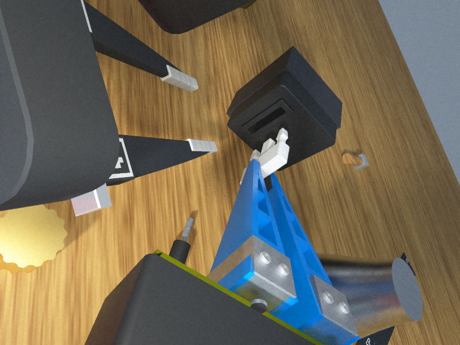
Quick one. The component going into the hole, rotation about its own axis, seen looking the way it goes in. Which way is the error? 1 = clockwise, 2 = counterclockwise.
2

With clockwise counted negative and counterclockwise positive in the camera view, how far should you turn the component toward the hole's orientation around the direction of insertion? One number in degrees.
-6°

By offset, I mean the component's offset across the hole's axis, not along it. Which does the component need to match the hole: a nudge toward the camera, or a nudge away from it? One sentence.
It needs a nudge away from the camera.

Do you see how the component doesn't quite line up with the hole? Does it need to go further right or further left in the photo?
It needs to go further left.
